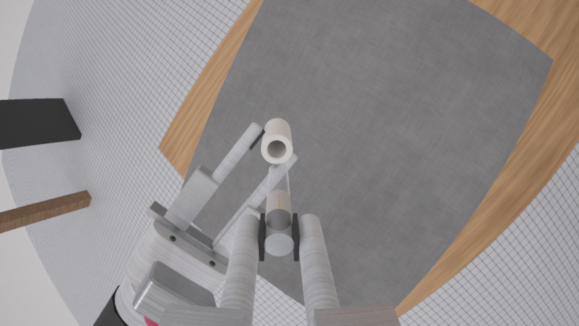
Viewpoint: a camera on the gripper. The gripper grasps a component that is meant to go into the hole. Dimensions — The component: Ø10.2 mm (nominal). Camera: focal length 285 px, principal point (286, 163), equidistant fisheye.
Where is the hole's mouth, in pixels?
(276, 149)

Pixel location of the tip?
(278, 171)

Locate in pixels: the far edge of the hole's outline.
(276, 158)

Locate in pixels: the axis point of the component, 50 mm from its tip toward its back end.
(278, 226)

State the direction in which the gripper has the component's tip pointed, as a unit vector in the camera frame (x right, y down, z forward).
[-0.03, -0.39, 0.92]

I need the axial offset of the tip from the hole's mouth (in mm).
25.1 mm

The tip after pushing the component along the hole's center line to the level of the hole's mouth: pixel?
(278, 153)

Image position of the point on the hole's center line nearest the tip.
(276, 166)

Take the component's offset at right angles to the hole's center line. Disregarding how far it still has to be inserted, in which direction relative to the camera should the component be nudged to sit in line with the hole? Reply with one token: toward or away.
toward

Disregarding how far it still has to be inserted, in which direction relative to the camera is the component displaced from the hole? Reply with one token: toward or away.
away

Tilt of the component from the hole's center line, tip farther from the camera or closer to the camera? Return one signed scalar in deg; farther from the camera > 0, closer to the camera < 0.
0.0

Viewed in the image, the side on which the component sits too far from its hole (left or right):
Right
